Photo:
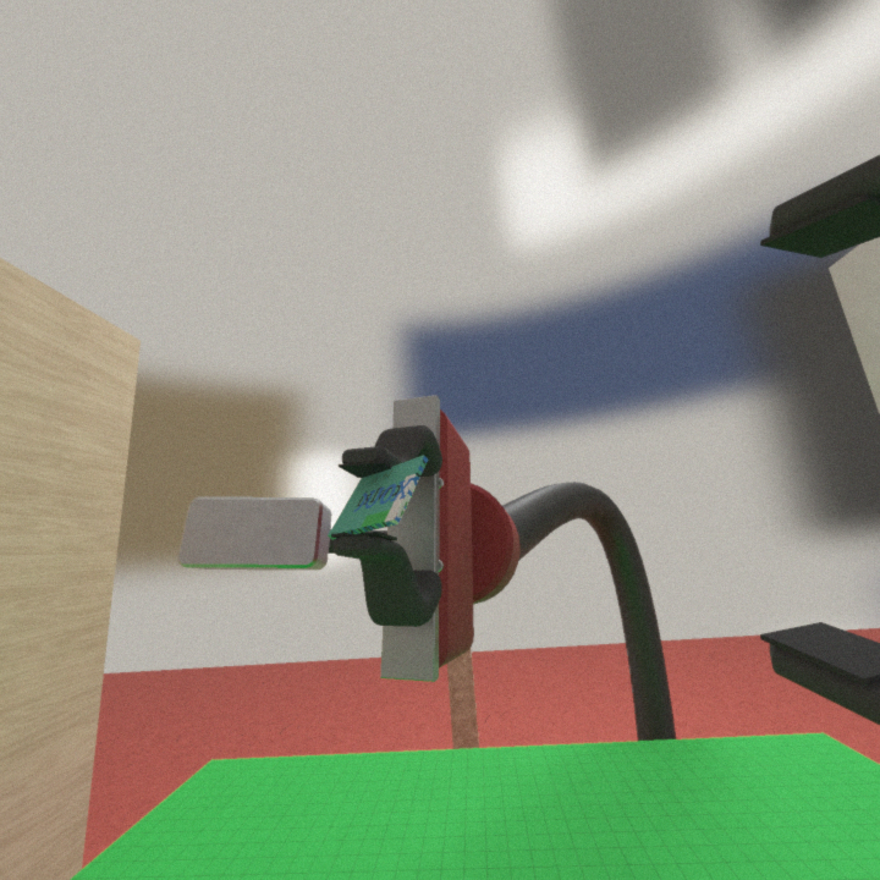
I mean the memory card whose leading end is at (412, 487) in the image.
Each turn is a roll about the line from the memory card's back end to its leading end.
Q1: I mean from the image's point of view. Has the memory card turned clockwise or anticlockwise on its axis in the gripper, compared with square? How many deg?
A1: Clockwise, 29.1 deg

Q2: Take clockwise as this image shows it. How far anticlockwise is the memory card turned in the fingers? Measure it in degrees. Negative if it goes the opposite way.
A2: -29.1

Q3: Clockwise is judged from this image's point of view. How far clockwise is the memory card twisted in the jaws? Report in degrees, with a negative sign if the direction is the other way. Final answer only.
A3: 29.1

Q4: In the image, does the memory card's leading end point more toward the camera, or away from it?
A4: Toward

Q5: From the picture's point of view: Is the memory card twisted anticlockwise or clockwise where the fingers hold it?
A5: Clockwise
